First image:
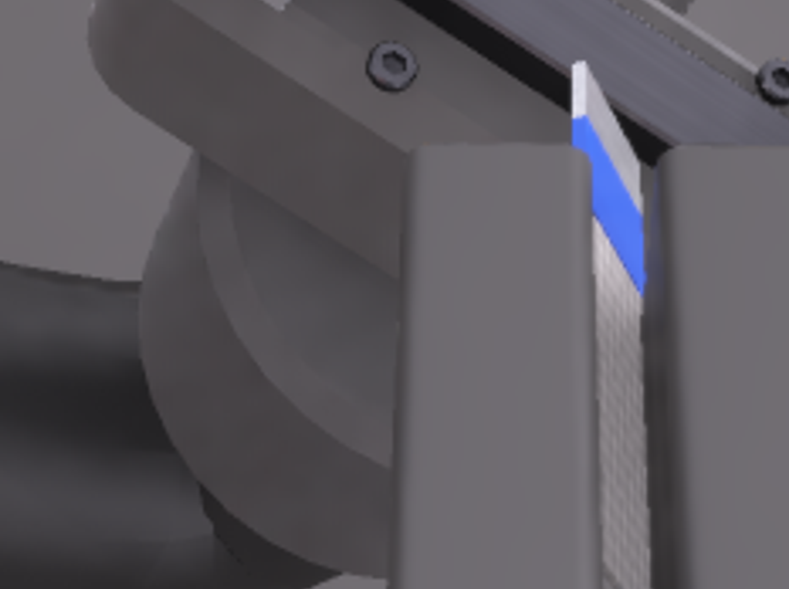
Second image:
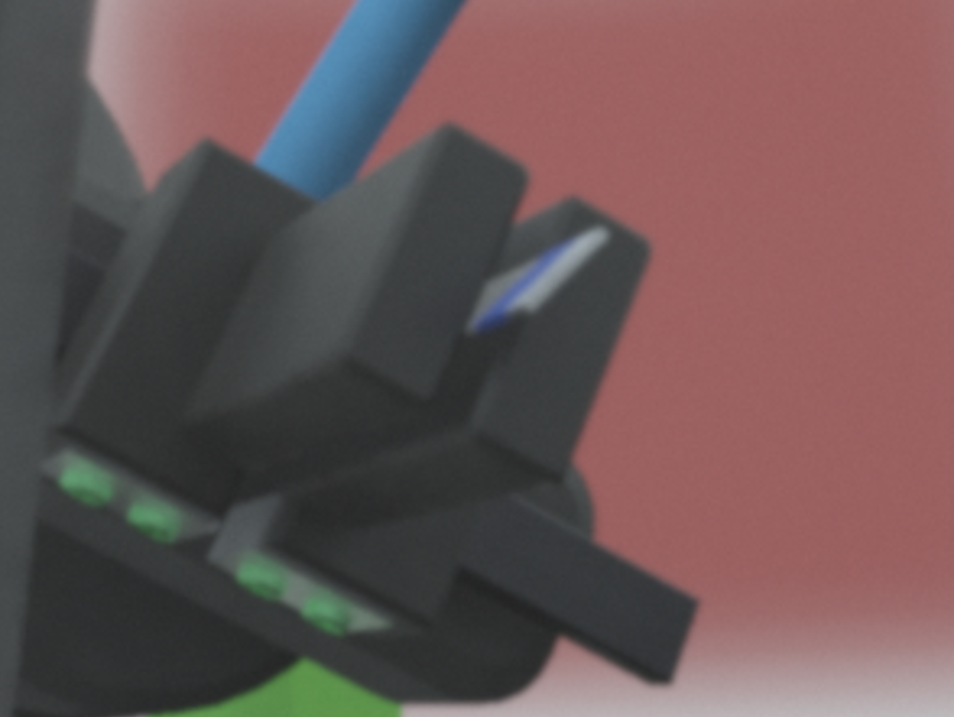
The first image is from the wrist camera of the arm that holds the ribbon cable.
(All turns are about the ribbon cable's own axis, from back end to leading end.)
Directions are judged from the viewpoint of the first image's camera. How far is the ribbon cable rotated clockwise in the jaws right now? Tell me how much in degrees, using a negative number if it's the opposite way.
-22
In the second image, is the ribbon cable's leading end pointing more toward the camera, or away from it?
toward
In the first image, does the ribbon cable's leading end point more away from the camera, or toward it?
away
